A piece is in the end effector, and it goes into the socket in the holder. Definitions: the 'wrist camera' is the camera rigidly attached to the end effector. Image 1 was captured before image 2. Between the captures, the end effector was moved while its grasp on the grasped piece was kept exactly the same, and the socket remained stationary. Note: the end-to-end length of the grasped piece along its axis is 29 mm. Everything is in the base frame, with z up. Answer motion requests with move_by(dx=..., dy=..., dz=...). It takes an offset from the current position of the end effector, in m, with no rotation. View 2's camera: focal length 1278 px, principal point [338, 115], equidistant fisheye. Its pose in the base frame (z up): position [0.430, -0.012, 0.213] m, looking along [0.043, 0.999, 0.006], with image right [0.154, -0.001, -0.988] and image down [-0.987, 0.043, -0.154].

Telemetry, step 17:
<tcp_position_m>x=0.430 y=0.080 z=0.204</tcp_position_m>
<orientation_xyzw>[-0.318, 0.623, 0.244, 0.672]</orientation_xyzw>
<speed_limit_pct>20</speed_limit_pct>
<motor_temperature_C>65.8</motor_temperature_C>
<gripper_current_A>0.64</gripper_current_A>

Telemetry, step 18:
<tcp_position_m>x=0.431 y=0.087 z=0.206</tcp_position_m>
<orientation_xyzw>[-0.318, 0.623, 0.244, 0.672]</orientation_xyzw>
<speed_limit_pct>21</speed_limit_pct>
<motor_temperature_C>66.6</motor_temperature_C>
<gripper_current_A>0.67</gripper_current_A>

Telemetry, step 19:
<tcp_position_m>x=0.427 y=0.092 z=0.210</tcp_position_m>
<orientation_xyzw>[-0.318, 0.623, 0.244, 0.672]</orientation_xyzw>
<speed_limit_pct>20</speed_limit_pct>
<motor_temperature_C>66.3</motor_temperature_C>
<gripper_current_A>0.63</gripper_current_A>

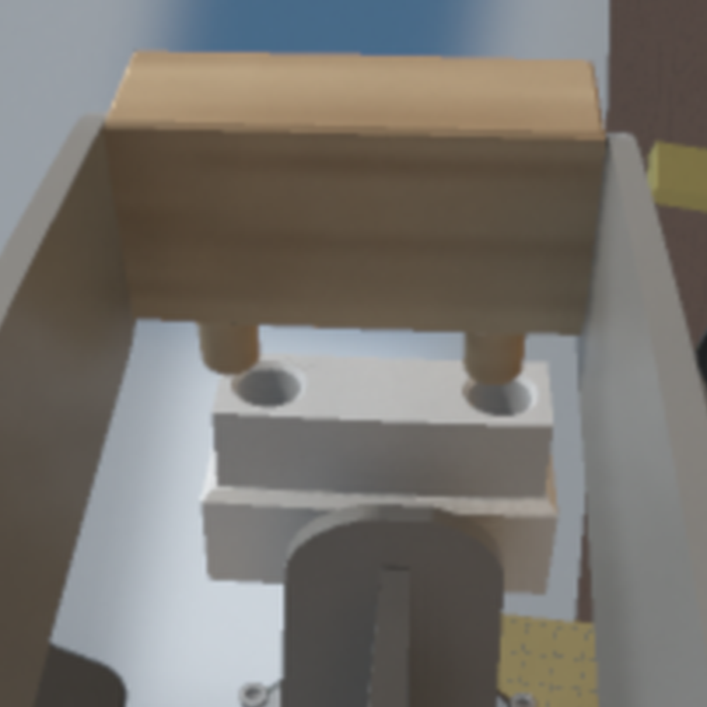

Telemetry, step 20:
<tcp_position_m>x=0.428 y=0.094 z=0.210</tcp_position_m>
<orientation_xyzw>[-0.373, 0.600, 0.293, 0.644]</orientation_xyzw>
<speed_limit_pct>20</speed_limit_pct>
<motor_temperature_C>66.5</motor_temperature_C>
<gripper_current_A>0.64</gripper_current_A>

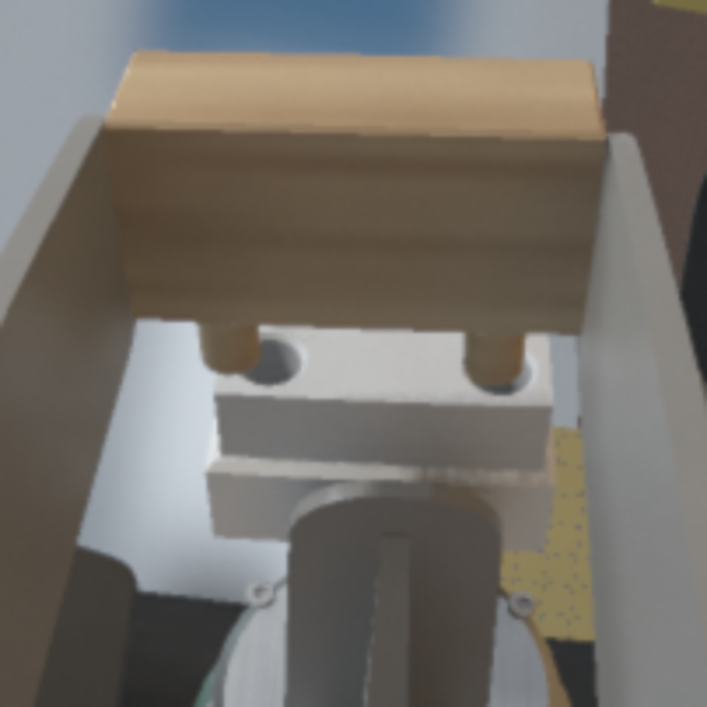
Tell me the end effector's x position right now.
0.428
